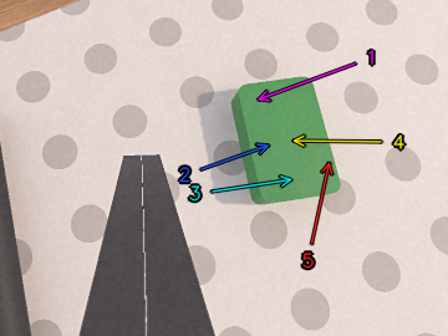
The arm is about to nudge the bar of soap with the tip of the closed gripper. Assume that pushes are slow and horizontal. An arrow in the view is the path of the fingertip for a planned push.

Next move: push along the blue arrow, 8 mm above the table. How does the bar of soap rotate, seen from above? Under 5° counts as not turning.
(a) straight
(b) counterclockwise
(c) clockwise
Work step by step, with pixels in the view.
The push goes from (201, 169) to (267, 145).
In the view, it goes mostly right.
The center of mass is at (281, 140).
The push's line passes through the center of mass.
Pushing right, through the center of mass, slides it with almost no turn.
Answer: a
